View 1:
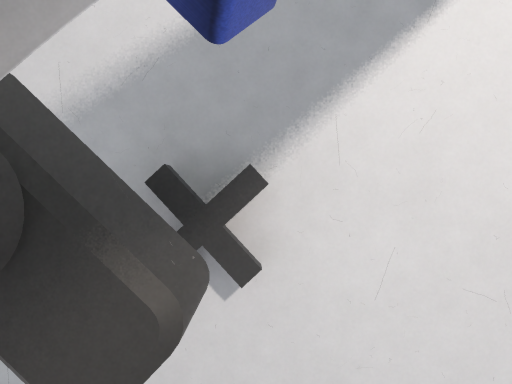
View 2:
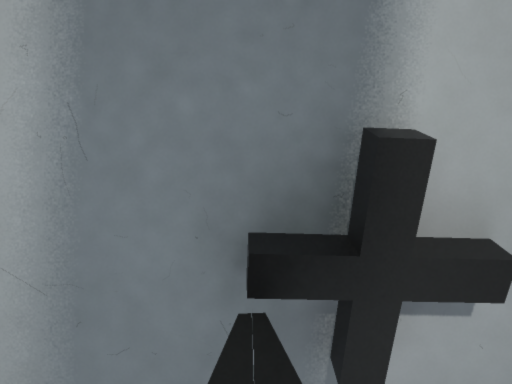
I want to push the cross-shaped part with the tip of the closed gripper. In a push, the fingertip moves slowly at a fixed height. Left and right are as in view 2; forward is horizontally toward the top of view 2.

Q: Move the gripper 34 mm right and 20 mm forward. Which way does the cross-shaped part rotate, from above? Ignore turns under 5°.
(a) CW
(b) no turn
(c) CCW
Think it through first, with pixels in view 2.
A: The push goes from [252, 319] to [351, 267].
In view 2, it goes mostly right.
The center of mass is at [374, 267].
The push's line passes above the center of mass.
Pushing right, above the center of mass, turns it clockwise.
Answer: a

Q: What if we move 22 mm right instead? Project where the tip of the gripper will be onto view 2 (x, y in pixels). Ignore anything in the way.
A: [315, 318]

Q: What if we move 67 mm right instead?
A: [439, 315]

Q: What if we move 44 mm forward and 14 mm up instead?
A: [252, 223]
